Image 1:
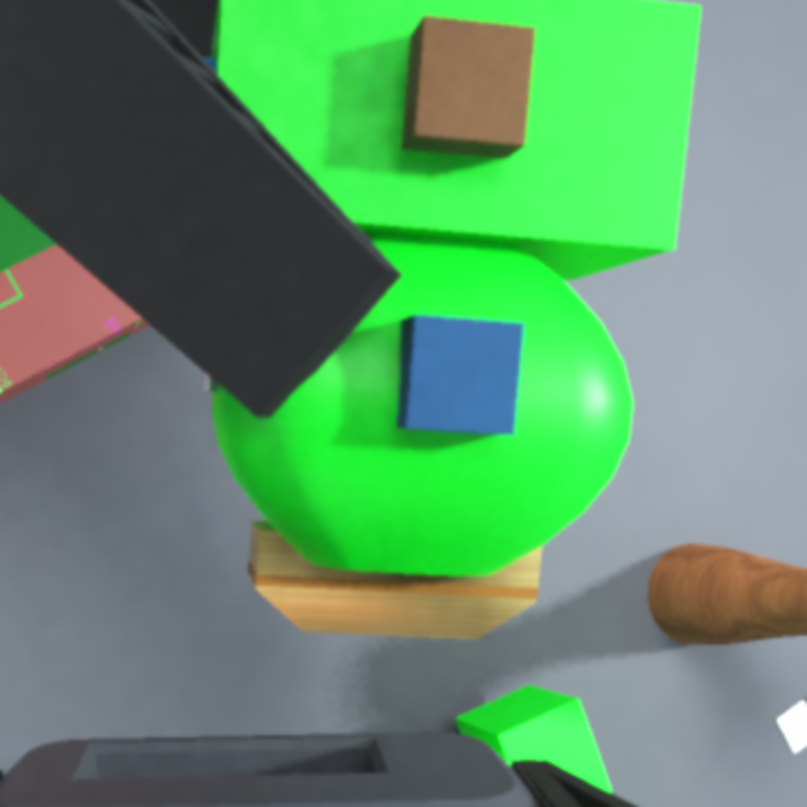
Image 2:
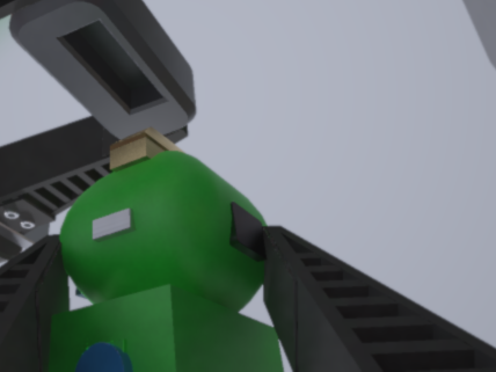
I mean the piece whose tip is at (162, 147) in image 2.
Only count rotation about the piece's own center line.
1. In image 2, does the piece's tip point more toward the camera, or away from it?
Away
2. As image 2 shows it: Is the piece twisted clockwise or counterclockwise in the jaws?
Counterclockwise
